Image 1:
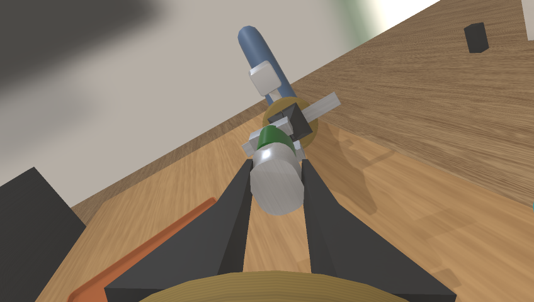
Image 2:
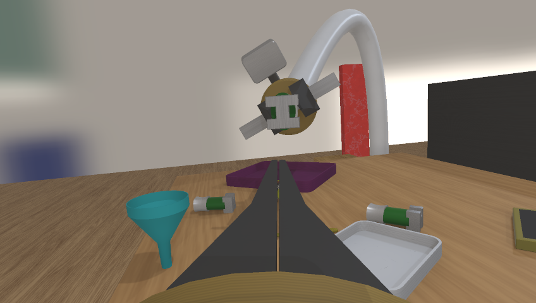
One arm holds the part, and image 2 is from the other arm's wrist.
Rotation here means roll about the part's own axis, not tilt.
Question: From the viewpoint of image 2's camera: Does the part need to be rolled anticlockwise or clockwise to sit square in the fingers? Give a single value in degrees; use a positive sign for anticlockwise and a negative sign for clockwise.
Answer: 26.2

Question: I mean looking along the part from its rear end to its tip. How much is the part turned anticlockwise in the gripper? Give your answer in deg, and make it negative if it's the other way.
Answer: 26.2
